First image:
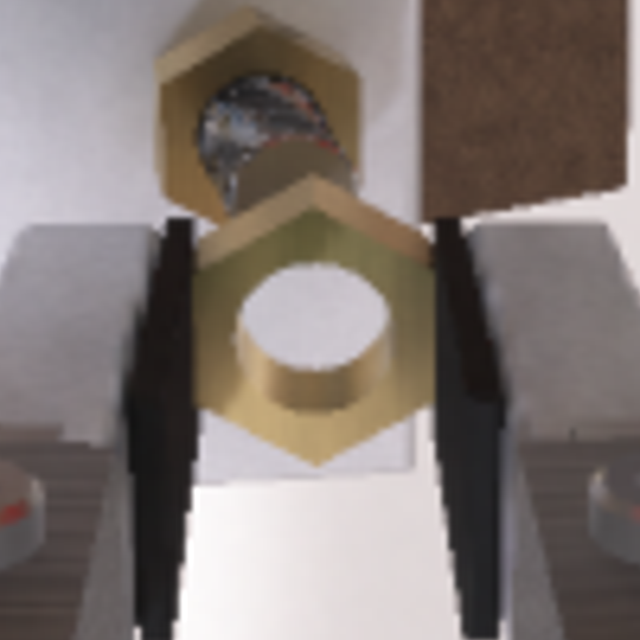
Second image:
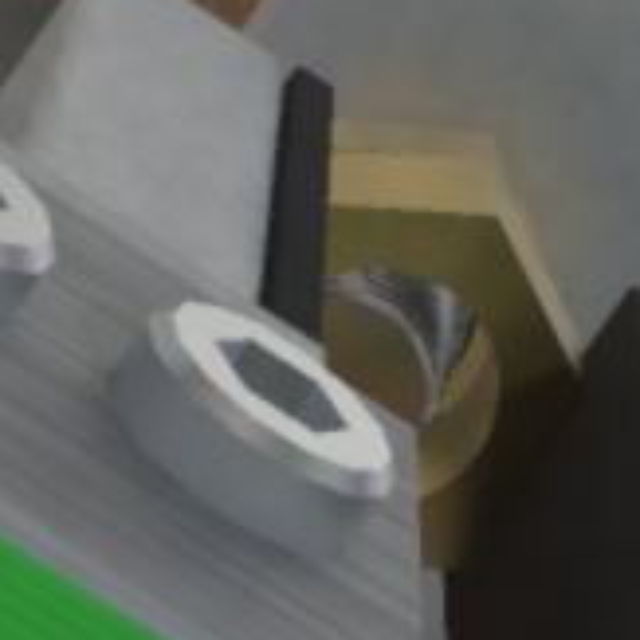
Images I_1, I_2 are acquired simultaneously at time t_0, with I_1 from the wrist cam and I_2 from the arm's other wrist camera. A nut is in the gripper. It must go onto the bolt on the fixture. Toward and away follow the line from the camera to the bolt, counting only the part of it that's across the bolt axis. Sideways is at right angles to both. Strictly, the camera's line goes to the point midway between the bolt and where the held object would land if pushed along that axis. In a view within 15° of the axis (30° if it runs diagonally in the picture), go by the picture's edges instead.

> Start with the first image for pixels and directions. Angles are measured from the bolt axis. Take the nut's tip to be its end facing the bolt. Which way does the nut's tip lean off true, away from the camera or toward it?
Away

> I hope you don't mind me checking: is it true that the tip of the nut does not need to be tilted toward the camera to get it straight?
No

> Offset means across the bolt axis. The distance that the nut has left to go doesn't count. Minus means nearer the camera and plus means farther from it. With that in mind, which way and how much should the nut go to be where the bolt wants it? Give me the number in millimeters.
-4.2 mm

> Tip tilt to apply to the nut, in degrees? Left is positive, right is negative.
+7.7°

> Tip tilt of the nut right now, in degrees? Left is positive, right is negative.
-7.7°

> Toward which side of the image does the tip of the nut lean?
Right
